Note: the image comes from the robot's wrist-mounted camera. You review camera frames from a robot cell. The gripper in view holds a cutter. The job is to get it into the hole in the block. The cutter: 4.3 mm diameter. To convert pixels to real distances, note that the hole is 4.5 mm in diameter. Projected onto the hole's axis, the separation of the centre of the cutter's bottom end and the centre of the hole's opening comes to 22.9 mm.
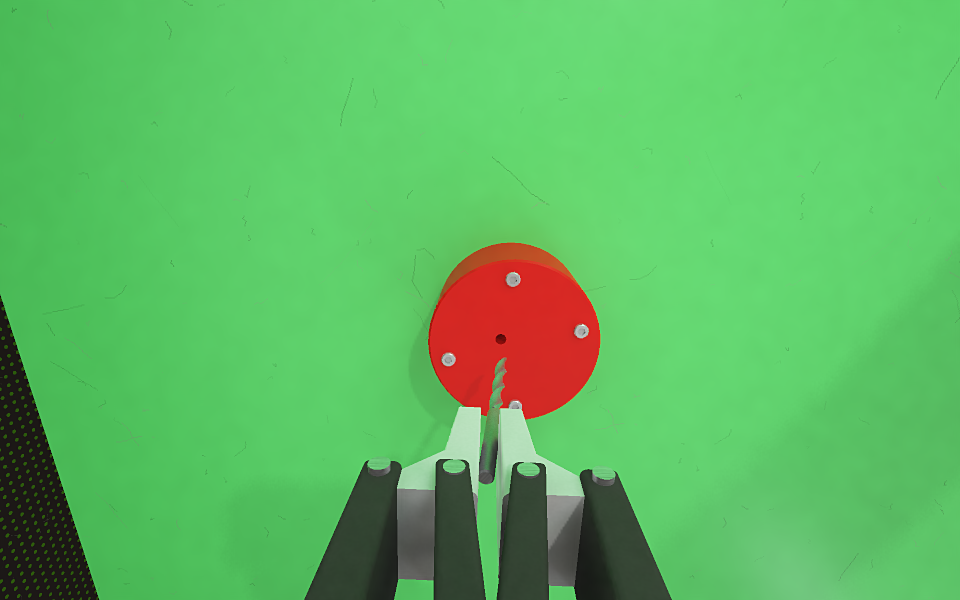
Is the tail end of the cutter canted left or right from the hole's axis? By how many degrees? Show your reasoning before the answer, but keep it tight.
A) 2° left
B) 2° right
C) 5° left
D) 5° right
Leading end at (502, 361)
50 mm back along its center line: (490, 442)
If it were straight, that would be at (506, 435)
The difference has a component of 16.5 px left
At about 3.75 px/mm, that's 16.5 / 3.75 = 4.4 mm
Its tail end leans asin(4.4 / 50) = 5° that way, so its leading end points right
So: C
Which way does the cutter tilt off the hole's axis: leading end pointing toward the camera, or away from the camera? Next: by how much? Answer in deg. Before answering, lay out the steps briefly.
Leading end at (502, 361)
50 mm back along its center line: (490, 442)
If it were straight, that would be at (506, 435)
The difference has a component of 5.8 px away from the camera
At about 3.31 px/mm, that's 5.8 / 3.31 = 1.8 mm
Its tail end leans asin(1.8 / 50) = 2° that way, so its leading end points toward the camera
So: Toward, 2°
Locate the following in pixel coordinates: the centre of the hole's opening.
(500, 339)
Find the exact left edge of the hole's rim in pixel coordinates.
(495, 339)
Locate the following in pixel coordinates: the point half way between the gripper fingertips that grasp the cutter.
(488, 444)
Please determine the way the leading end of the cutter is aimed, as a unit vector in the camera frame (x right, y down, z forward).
[0.10, -0.31, 0.94]
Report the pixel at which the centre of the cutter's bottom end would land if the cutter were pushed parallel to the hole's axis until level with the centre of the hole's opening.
(500, 339)
